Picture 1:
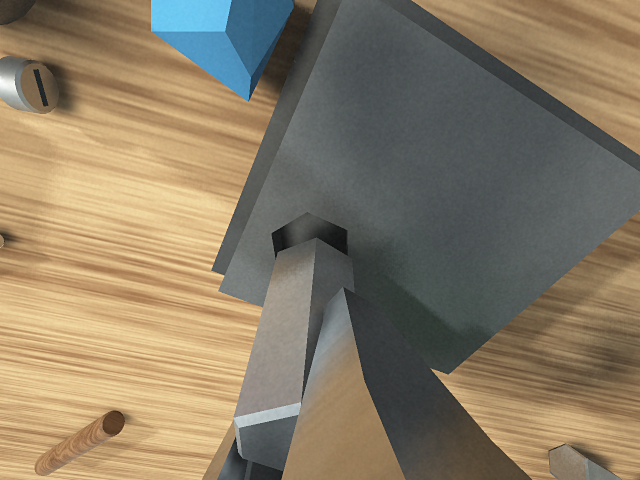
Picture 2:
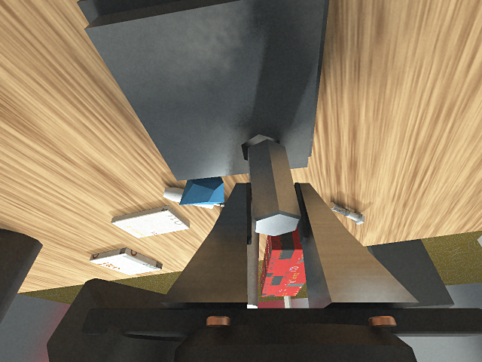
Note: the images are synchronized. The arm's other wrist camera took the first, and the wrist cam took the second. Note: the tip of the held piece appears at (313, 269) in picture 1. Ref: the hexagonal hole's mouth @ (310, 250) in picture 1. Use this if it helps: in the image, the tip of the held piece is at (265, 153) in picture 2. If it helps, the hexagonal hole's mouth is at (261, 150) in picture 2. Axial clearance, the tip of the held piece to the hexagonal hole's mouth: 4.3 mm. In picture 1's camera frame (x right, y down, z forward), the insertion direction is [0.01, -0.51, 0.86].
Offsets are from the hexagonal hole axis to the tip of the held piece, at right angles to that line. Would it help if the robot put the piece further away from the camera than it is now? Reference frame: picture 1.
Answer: No

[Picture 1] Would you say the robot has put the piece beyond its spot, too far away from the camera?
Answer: Yes

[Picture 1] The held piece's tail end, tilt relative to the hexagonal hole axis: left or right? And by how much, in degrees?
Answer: left, 1°

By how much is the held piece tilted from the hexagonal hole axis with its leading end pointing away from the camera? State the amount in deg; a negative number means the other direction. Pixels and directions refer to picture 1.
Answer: -2

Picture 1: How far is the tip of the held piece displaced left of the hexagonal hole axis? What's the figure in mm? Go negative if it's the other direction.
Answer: -1.1

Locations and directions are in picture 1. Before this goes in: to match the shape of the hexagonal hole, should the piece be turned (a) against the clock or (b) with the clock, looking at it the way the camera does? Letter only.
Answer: a
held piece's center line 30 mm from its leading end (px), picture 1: (302, 388)
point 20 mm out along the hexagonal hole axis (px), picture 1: (305, 307)
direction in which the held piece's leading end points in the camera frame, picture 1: [0.03, -0.54, 0.84]
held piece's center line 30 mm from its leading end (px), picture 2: (273, 206)
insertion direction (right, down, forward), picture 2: [-0.02, -0.78, 0.63]
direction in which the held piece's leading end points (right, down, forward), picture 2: [-0.05, -0.78, 0.63]
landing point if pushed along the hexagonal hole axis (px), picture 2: (264, 147)
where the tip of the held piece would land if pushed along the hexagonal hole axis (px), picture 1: (314, 259)

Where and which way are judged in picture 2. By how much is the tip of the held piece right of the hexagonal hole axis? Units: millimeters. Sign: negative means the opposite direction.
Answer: 2.1

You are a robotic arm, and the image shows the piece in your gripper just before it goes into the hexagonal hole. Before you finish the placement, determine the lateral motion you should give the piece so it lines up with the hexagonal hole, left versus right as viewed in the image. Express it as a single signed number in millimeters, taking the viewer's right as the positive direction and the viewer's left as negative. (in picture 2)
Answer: -2.1 mm
